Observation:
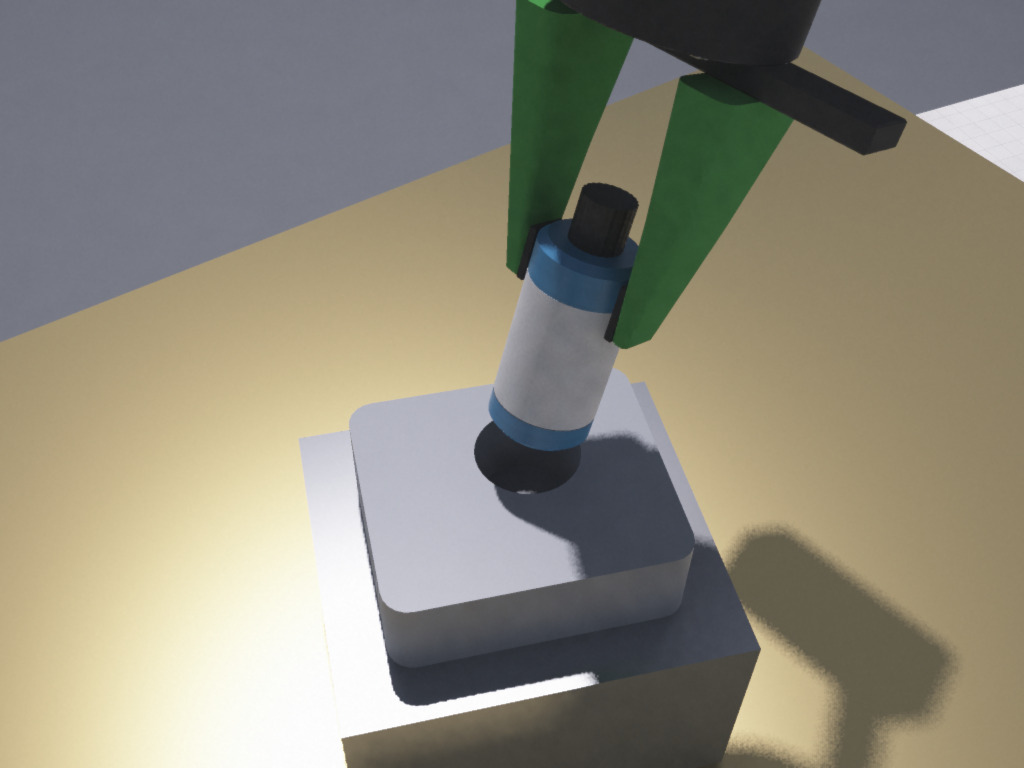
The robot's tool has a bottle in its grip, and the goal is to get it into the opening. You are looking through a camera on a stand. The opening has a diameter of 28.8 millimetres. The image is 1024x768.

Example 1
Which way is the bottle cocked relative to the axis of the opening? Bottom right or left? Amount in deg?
12.3 degrees left
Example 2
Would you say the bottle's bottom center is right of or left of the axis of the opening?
Right
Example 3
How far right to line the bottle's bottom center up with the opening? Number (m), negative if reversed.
-0.0021
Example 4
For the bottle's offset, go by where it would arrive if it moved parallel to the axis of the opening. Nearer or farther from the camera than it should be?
nearer
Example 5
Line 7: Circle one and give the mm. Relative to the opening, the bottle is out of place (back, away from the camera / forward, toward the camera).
Forward, toward the camera, 3.0 mm
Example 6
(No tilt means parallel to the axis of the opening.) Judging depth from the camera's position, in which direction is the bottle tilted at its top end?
Away from the camera's position
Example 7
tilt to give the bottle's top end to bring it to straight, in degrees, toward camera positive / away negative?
+13.2°
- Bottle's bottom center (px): (537, 422)
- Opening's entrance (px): (527, 451)
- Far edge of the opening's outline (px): (529, 411)
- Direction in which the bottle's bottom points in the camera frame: [-0.24, 0.80, 0.55]
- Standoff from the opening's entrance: 0.0153 m
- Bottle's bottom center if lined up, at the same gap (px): (529, 413)
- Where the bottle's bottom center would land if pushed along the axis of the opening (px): (535, 460)
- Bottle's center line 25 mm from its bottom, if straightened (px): (540, 353)
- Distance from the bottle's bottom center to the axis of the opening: 0.0037 m
